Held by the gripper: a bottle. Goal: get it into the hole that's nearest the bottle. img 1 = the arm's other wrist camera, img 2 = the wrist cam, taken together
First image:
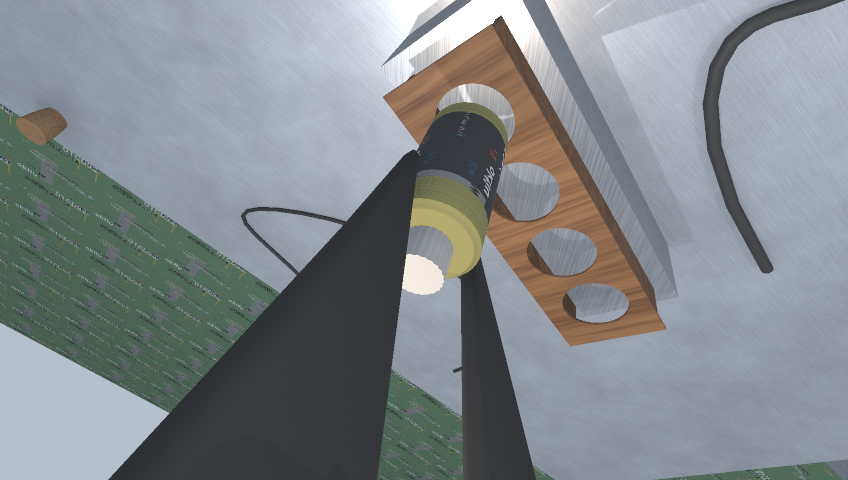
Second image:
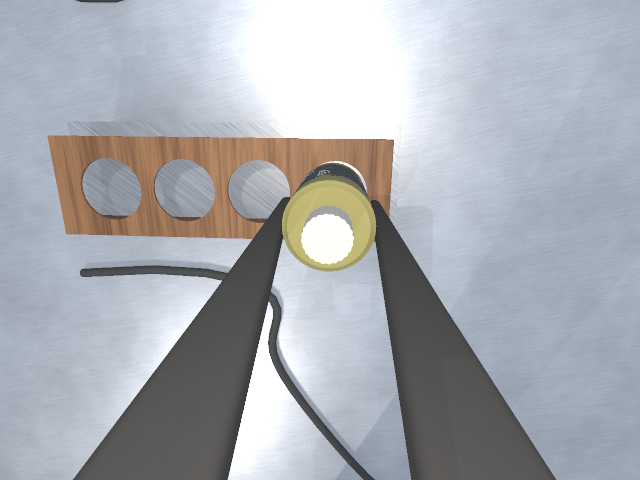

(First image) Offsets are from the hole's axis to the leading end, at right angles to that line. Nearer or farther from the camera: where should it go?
nearer
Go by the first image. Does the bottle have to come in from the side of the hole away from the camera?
Yes
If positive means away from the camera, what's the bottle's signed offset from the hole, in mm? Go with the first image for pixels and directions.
+1.5 mm
